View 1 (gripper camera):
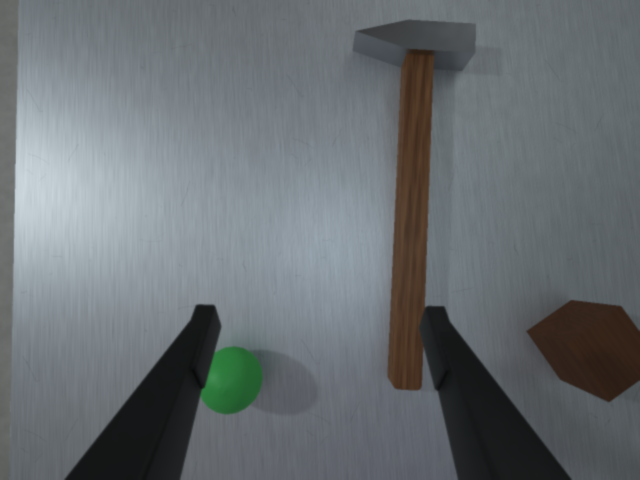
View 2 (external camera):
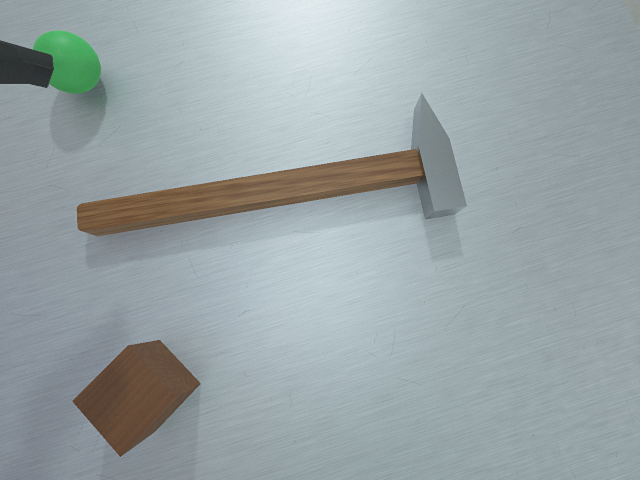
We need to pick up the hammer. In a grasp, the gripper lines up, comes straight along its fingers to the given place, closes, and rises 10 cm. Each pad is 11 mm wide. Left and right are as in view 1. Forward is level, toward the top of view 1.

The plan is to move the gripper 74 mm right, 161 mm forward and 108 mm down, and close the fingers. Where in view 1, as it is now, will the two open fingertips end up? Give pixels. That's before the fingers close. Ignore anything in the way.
[371, 70] and [472, 70]

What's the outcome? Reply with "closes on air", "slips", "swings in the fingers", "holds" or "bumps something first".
holds
